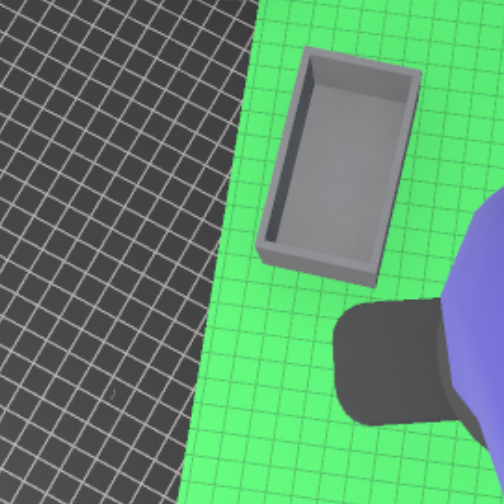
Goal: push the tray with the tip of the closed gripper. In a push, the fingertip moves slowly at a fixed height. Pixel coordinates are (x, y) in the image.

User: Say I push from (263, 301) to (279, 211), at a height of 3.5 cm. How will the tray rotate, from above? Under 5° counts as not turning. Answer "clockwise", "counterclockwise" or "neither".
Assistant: clockwise
